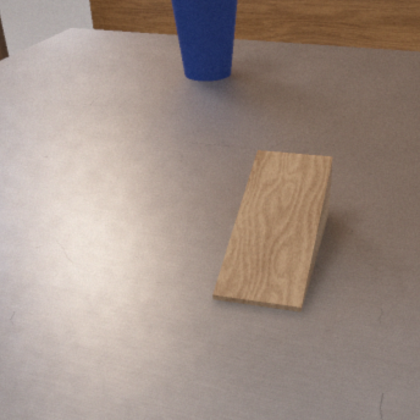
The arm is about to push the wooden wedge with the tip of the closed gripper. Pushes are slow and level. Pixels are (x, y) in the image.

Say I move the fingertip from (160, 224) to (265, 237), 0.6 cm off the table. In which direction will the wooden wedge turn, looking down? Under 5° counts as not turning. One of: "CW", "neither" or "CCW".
CCW
